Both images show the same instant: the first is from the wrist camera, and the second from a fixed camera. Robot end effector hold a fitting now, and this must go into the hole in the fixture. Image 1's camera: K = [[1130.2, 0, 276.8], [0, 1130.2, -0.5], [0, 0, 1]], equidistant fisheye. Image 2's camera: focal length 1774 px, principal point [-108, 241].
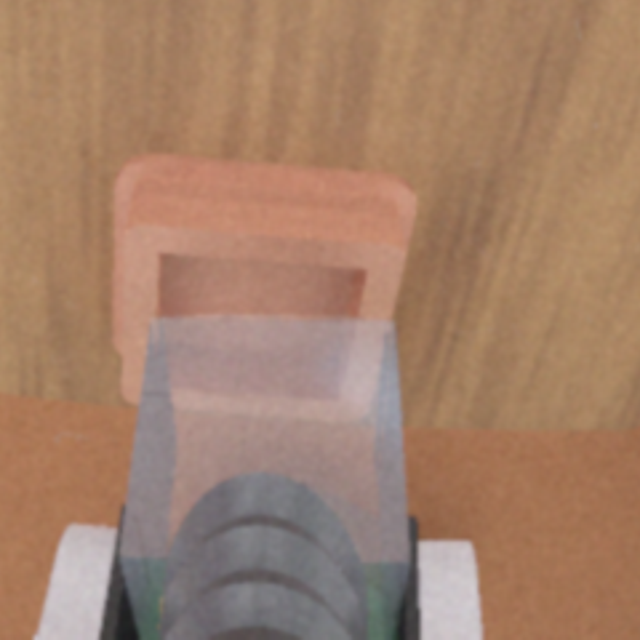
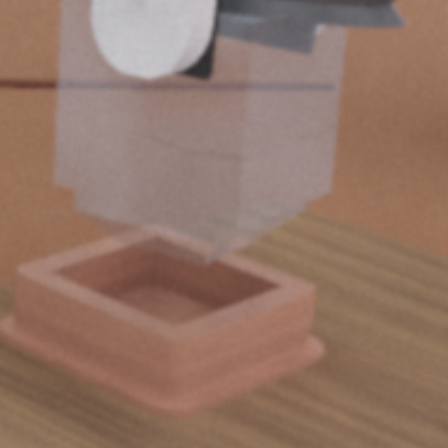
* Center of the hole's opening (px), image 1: [254, 332]
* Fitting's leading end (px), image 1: [275, 354]
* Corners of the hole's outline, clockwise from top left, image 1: [159, 252], [368, 269], [339, 401], [153, 387]
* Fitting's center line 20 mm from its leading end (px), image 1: [270, 513]
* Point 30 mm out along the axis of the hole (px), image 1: [248, 554]
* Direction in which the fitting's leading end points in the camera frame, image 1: [0.02, -0.54, 0.84]
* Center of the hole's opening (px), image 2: [165, 278]
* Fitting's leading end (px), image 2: [187, 241]
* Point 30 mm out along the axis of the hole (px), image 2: [187, 65]
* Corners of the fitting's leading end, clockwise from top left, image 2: [119, 241], [174, 220], [255, 241], [202, 265]
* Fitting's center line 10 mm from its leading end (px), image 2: [193, 169]
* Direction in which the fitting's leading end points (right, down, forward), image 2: [-0.01, 0.95, 0.33]
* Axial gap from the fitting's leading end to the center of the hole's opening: 7 mm
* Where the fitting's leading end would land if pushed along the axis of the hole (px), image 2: [182, 293]
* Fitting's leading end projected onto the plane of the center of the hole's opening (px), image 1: [276, 305]
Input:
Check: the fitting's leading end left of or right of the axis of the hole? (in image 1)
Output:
Right
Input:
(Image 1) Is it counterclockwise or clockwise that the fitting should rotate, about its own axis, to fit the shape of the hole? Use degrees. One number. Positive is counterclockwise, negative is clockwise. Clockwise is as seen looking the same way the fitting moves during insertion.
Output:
-6
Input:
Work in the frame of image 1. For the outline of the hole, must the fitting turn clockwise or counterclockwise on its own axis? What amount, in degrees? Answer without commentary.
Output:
6 deg clockwise
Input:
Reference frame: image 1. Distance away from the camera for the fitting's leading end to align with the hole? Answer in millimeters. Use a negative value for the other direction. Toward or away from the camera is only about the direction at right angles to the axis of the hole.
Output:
4
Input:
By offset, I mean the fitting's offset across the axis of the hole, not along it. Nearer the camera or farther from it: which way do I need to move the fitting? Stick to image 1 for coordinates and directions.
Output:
Farther from it.
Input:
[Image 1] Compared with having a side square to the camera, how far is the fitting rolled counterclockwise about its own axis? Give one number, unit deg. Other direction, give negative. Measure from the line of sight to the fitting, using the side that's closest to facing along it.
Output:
2
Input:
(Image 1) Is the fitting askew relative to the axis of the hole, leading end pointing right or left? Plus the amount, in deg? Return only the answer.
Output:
1 deg right
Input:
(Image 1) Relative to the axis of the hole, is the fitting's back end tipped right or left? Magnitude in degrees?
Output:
1 deg left
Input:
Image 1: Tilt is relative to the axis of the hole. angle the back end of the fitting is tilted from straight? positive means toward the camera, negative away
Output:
-3°
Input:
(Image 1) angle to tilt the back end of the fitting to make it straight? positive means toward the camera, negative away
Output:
+3°
